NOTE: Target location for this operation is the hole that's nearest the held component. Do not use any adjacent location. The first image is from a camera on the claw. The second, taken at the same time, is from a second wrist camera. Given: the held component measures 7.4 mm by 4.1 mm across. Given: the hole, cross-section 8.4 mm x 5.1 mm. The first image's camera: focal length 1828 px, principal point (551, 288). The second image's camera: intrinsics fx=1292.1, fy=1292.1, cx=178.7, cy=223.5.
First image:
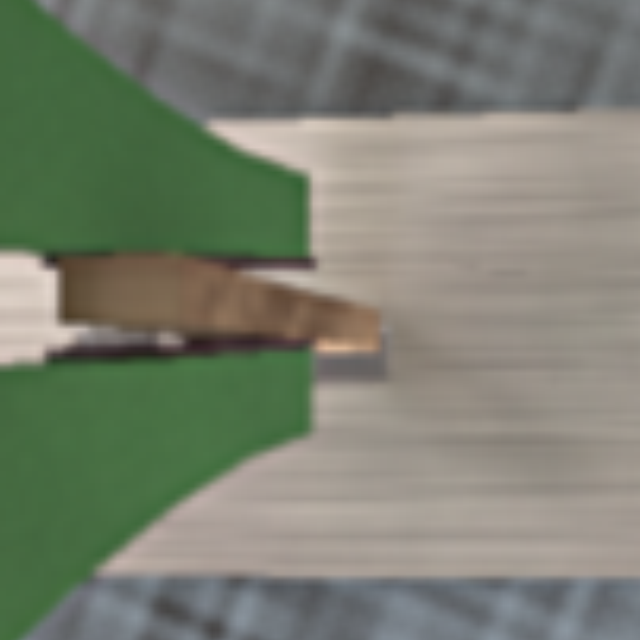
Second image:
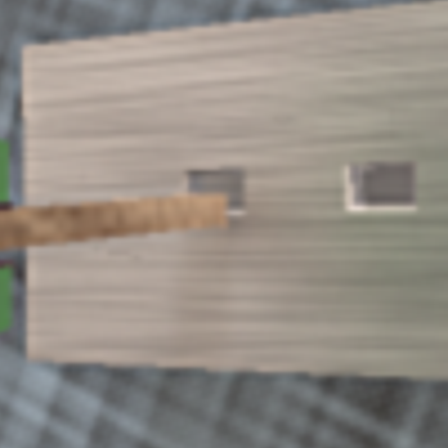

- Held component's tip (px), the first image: (342, 330)
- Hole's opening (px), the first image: (343, 355)
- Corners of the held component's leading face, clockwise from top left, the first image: (305, 310), (380, 309), (380, 350), (305, 351)
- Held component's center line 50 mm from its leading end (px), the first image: (206, 305)
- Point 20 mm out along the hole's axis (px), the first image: (282, 362)
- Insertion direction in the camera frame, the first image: [0.16, 0.00, 0.99]
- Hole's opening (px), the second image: (213, 191)
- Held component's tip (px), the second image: (203, 210)
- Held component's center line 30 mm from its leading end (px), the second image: (53, 223)
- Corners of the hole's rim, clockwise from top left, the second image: (185, 173), (241, 170), (242, 209), (186, 211)
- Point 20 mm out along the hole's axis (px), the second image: (131, 188)
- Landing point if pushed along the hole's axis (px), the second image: (210, 210)
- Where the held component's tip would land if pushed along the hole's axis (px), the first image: (348, 330)

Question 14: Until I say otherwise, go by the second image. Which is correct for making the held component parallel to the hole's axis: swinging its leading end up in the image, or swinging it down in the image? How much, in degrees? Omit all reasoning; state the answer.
Down, 3 deg

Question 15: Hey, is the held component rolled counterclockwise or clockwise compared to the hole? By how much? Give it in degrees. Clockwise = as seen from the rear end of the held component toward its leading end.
0 deg

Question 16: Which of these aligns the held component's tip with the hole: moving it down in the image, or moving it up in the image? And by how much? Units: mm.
Up, 2.5 mm

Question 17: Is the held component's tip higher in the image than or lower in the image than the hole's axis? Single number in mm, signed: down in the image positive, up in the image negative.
+2.5

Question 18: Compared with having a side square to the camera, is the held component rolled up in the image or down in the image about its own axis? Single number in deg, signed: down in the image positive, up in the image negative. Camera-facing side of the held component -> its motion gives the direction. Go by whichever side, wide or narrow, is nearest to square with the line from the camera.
+3

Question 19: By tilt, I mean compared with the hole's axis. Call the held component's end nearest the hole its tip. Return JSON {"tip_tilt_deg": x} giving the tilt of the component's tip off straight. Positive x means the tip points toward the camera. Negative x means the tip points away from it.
{"tip_tilt_deg": 4}

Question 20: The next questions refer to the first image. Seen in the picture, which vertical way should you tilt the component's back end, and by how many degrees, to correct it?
Down, 3°
